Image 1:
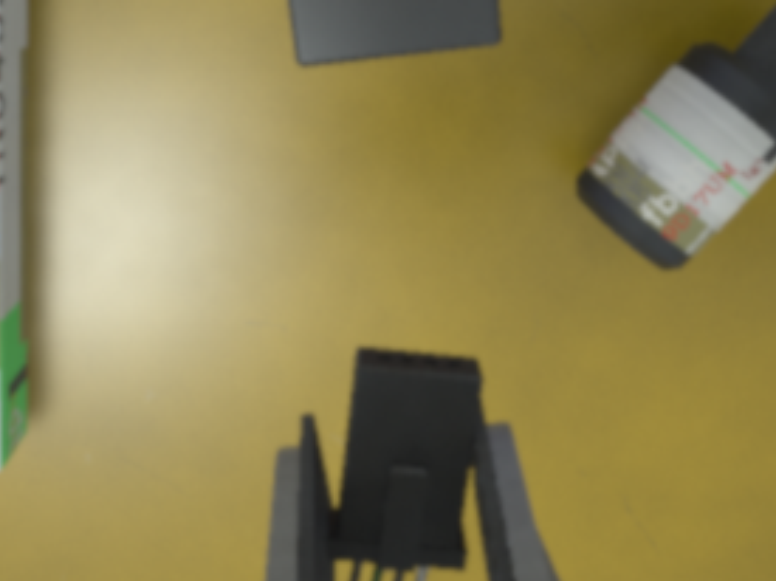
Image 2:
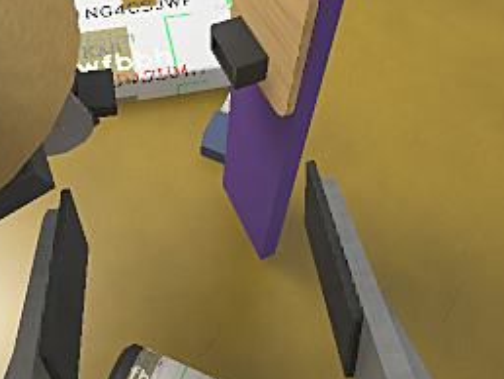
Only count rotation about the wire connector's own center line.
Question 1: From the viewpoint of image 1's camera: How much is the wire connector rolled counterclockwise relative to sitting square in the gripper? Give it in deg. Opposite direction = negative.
+0.3

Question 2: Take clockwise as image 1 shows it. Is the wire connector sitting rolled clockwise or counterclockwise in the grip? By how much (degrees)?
counterclockwise, 0.3°
